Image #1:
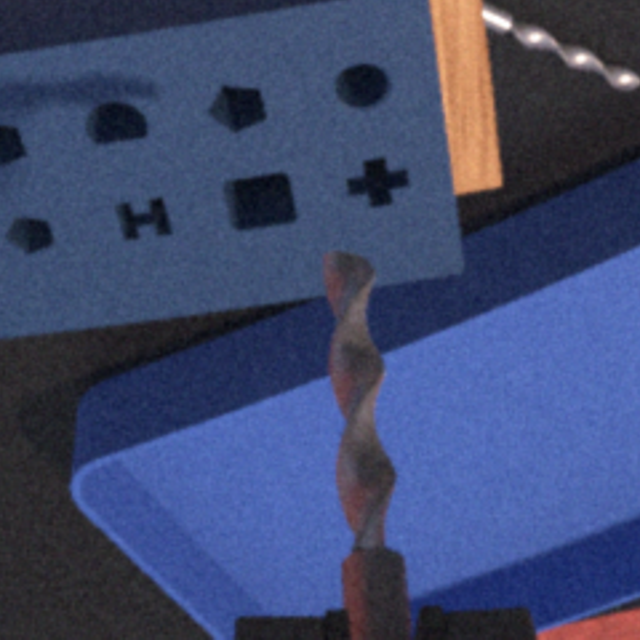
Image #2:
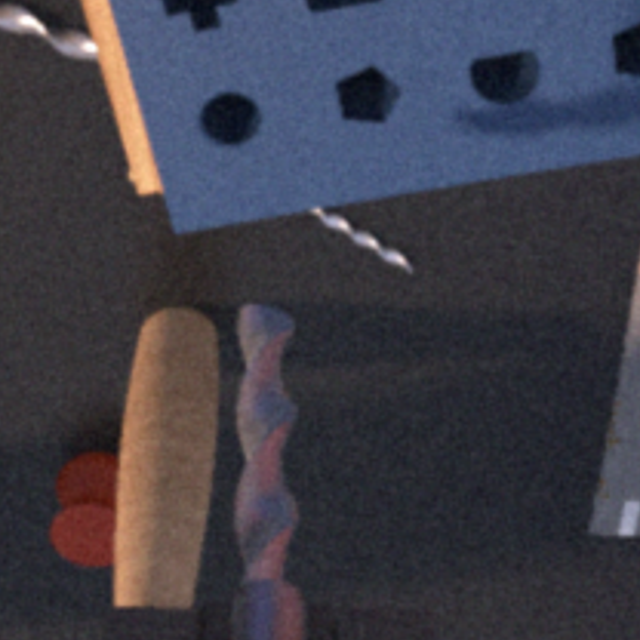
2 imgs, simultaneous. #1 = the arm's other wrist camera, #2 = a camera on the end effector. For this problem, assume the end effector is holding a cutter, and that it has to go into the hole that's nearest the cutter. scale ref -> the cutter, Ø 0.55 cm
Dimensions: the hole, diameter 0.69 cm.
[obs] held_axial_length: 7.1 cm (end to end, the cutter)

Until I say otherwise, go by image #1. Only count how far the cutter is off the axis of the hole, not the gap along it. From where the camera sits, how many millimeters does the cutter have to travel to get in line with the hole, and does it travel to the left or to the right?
4.2 mm, to the right
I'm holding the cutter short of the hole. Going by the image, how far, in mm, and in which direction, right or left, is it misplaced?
4.2 mm, left
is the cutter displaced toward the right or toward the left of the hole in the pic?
toward the left
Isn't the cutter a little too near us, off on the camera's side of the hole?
Yes
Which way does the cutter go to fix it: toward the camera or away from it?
Away from the camera, 3.4 mm.
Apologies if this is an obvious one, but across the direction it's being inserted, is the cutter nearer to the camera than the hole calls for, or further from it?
nearer
